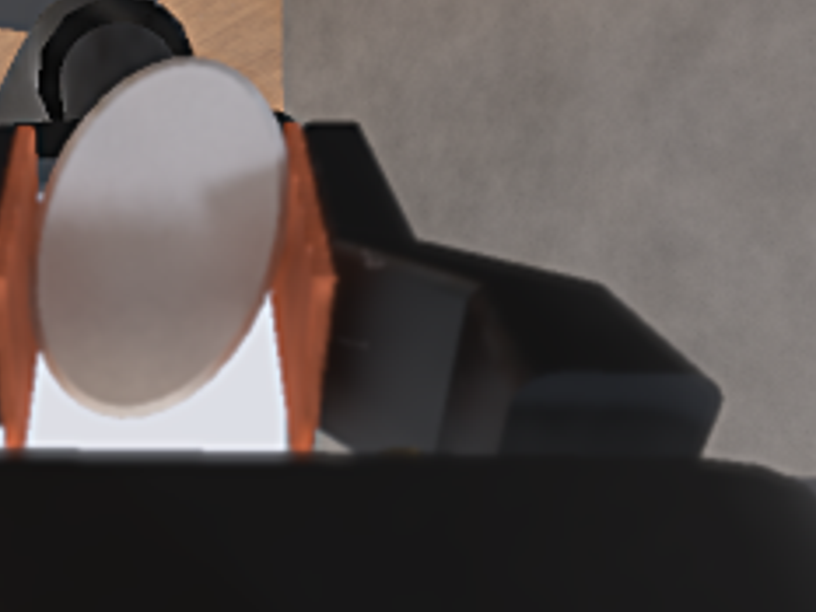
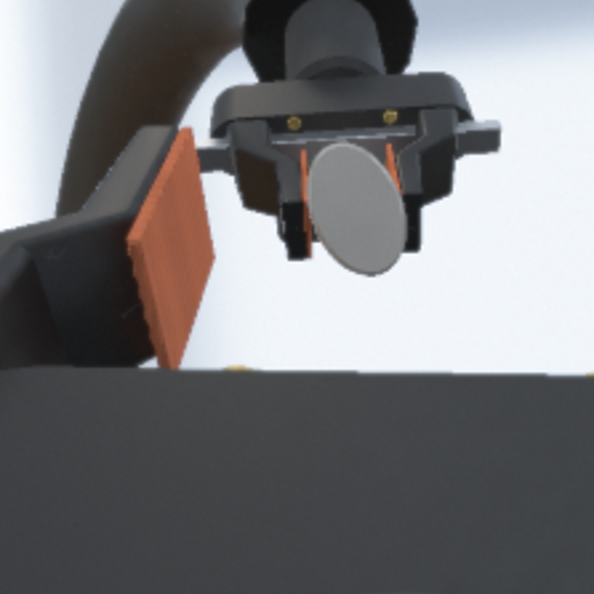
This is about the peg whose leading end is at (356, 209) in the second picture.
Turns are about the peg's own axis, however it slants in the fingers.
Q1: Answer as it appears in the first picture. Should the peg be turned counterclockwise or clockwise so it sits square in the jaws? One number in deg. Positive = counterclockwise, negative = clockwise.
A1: 18
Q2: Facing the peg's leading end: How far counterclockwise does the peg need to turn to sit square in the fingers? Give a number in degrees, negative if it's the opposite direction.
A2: -18
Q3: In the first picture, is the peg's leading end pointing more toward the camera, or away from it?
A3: away
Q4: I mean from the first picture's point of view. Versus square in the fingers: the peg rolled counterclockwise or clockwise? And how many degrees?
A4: 18° clockwise
